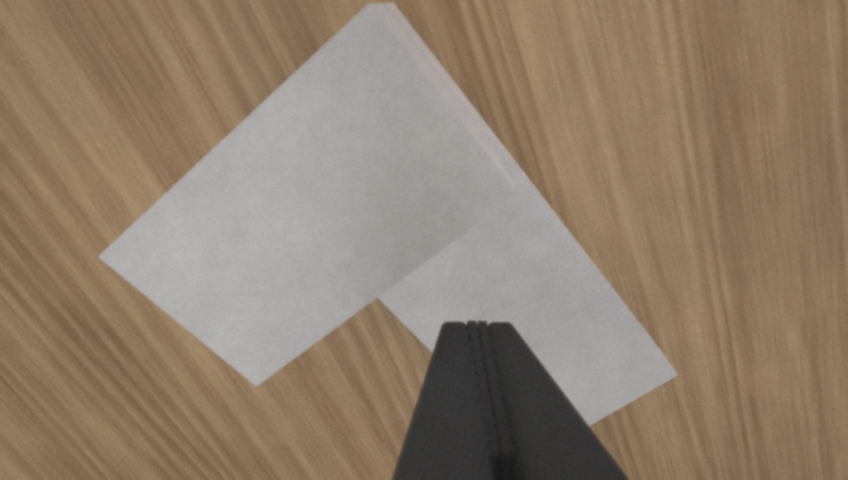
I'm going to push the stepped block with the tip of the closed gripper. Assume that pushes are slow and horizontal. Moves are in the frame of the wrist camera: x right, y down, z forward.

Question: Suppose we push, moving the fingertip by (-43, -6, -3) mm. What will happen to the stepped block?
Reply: It slides, and turns clockwise by about 10° (seen from above).

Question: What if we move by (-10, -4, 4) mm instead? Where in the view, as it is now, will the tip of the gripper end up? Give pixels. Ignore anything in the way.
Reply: (421, 332)
